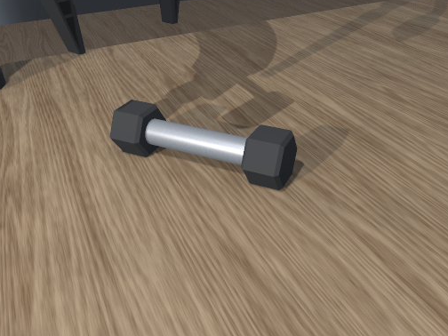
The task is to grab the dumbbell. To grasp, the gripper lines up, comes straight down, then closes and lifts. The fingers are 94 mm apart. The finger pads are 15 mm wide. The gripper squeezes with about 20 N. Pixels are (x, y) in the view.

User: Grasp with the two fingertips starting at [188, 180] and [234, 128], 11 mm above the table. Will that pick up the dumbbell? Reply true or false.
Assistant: true
